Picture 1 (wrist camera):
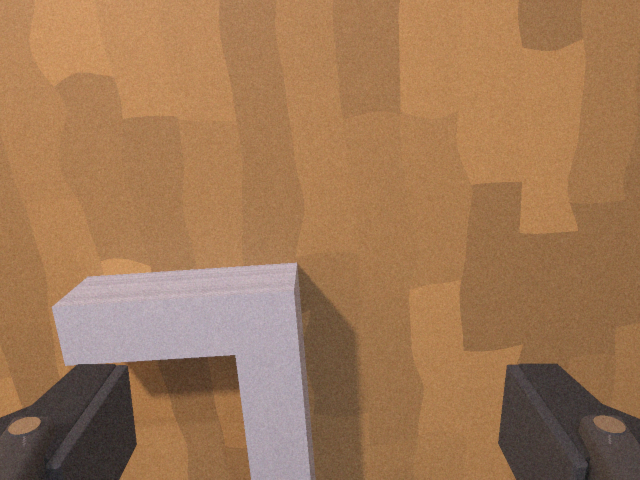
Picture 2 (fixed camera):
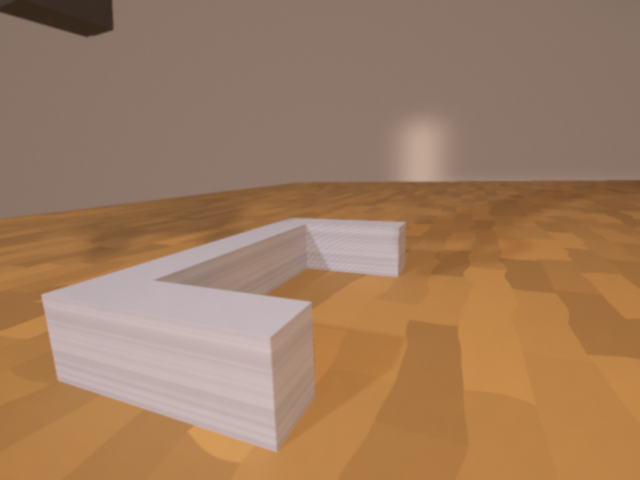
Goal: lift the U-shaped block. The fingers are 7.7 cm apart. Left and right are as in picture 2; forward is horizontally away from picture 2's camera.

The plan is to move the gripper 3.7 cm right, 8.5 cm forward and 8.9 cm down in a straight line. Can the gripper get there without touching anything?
Yes.
